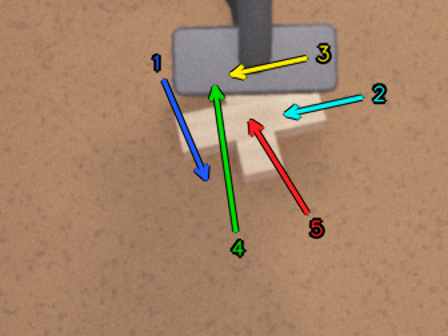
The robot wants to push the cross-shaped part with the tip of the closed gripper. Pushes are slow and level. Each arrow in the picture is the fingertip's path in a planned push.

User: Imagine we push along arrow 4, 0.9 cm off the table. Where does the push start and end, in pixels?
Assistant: From (235, 230) to (214, 87)

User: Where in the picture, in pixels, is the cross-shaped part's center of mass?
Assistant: (250, 122)

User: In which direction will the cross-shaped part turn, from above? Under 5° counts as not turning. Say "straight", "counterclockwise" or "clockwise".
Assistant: clockwise
